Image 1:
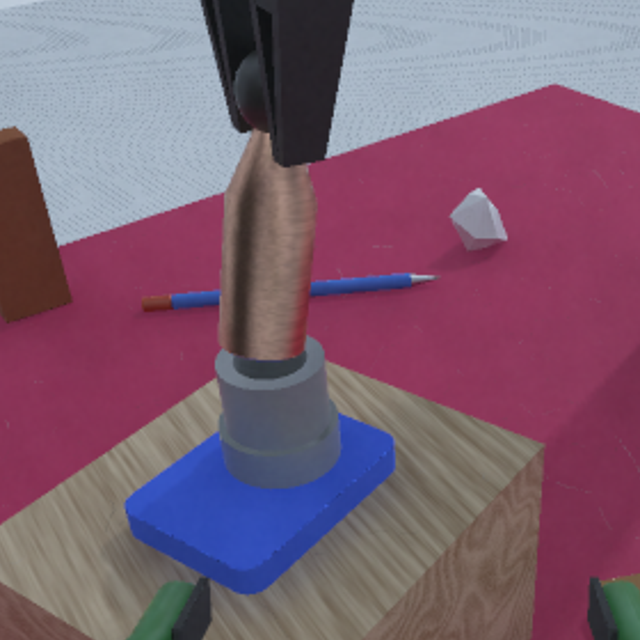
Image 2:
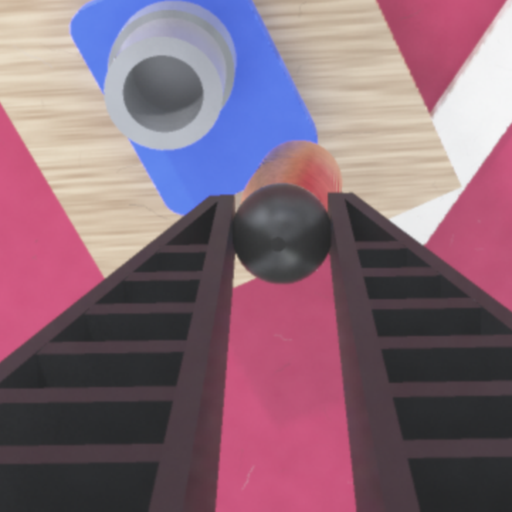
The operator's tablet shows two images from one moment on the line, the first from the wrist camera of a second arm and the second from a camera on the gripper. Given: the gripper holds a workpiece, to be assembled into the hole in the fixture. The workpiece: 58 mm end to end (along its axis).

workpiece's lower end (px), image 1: (261, 344)
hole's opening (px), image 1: (269, 358)
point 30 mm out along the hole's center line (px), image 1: (254, 247)
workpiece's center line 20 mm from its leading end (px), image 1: (268, 250)
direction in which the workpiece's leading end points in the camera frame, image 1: [-0.14, 0.87, 0.47]
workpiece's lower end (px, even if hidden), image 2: (299, 182)
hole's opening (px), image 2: (163, 94)
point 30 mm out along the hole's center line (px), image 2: (147, 139)
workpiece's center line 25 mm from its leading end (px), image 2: (291, 204)
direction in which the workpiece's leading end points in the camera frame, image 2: [0.09, -0.07, 0.99]
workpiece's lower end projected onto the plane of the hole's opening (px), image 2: (297, 141)
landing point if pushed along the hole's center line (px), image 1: (275, 438)
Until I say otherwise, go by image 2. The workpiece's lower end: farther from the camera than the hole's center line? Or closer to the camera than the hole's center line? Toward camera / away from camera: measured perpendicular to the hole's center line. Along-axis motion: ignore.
farther
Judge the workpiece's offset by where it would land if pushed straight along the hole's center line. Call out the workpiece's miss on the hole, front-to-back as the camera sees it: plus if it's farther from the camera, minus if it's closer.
+7.2 mm
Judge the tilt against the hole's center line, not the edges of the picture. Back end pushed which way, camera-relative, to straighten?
Away from the camera.
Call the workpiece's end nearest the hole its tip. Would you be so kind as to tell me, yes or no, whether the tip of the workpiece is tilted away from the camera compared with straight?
Yes
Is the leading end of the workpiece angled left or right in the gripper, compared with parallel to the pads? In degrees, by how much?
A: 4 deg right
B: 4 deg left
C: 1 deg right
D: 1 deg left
A
